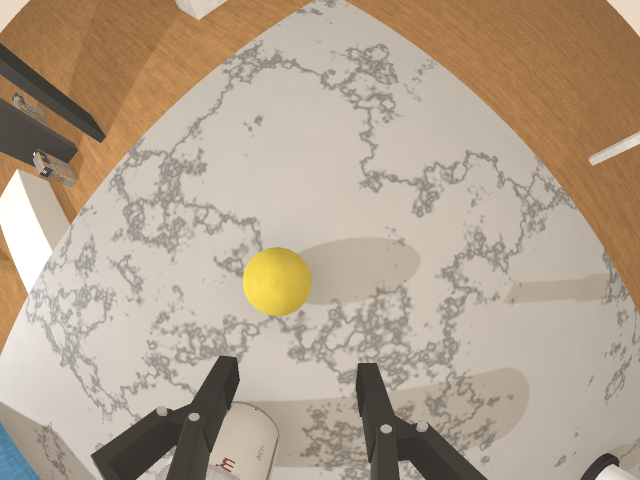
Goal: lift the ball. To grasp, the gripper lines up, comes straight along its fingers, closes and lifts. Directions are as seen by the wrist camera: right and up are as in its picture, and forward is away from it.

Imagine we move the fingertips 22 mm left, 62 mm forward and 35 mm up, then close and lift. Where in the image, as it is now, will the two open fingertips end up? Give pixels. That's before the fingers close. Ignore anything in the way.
[229, 288] and [317, 293]

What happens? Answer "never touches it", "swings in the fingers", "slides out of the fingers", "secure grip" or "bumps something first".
slides out of the fingers

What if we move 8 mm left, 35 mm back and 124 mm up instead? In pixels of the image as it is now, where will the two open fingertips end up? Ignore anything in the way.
[199, 115] and [348, 114]

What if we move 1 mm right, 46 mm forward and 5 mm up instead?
[255, 335] and [349, 339]

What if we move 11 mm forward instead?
[243, 361] and [354, 366]

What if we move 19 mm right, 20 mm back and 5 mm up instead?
[265, 378] and [400, 380]
